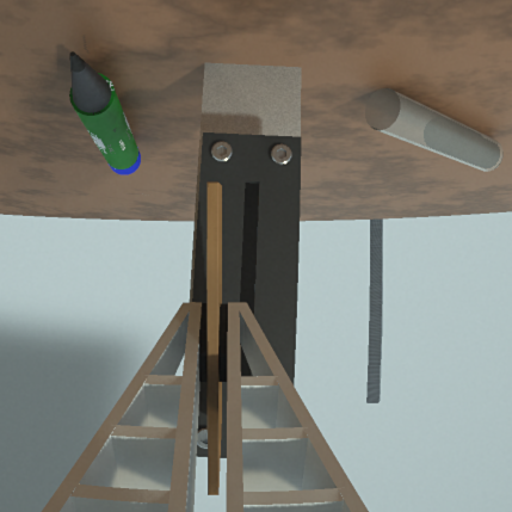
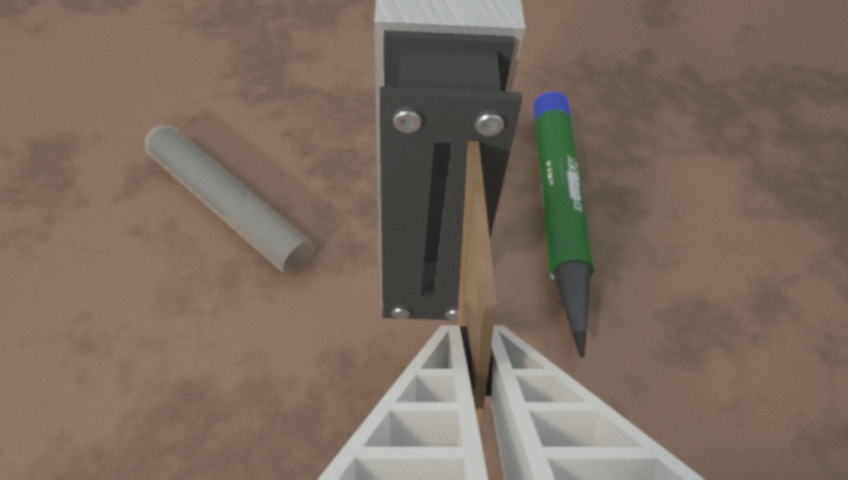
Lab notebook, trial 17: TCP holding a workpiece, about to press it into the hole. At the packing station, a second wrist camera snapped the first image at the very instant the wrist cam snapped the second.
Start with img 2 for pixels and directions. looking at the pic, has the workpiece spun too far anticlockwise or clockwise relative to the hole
anticlockwise
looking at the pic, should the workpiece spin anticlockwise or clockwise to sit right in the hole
clockwise
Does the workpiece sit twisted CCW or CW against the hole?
It sits twisted 3° CCW.
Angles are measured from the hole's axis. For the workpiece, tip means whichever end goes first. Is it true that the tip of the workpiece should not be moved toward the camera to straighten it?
No
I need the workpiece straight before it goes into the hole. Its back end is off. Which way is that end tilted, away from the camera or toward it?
Toward the camera.
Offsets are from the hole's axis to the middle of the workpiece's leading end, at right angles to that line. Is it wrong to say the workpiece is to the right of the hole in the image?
No
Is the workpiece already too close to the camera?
Yes
